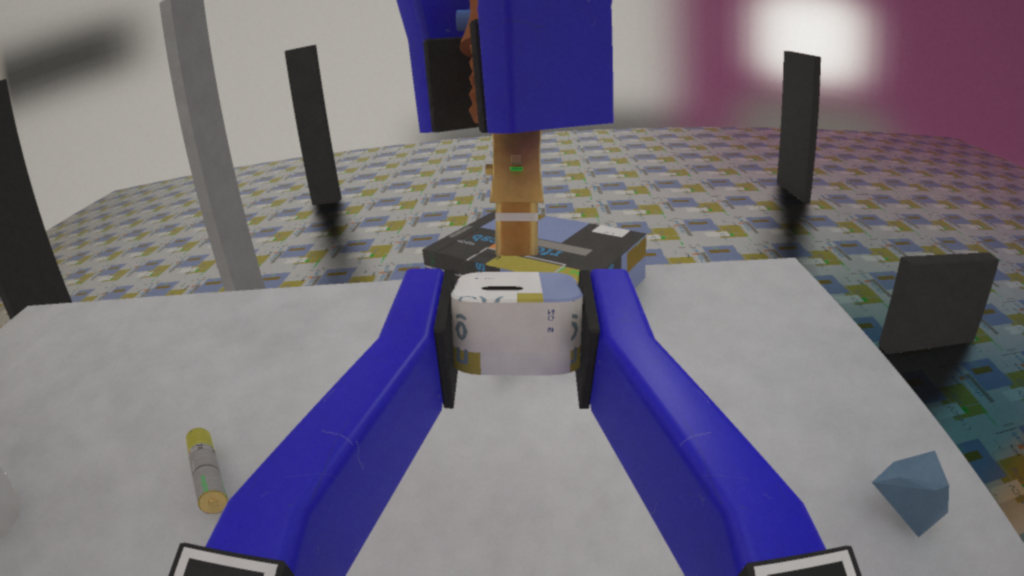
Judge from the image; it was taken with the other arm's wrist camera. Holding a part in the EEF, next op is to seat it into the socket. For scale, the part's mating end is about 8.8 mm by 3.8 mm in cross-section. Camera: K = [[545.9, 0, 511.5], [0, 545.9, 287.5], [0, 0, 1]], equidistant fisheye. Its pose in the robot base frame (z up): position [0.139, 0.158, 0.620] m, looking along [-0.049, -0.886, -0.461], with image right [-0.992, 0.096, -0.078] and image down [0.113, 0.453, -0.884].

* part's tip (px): (516, 255)
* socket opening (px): (502, 288)
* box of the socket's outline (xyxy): [481, 286, 523, 290]
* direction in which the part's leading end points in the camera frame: [0.00, 0.99, 0.13]
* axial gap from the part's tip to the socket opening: 7.5 mm
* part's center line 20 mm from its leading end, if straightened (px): (516, 158)
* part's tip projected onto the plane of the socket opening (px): (516, 290)
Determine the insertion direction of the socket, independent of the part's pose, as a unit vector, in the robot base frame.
[0.10, 0.24, -0.97]
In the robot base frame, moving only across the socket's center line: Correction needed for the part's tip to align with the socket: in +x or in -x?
+x
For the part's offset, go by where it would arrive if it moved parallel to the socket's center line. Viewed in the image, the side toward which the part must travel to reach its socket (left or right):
Left
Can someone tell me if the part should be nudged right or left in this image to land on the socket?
It should be nudged left.
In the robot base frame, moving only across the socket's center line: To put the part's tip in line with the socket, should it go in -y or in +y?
-y
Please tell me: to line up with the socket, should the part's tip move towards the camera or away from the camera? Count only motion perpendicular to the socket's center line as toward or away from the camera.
away
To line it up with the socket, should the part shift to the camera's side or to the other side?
the other side
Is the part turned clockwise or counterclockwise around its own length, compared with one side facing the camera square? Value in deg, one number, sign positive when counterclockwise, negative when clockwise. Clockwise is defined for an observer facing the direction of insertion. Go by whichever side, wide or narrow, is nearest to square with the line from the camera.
0
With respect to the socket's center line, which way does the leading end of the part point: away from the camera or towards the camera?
towards
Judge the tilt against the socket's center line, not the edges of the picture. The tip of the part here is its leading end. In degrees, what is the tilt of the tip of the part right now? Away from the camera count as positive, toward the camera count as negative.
-6°
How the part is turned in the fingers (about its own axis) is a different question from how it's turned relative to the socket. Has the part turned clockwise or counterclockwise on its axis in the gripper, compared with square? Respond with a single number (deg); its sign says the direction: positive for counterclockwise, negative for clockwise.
-31
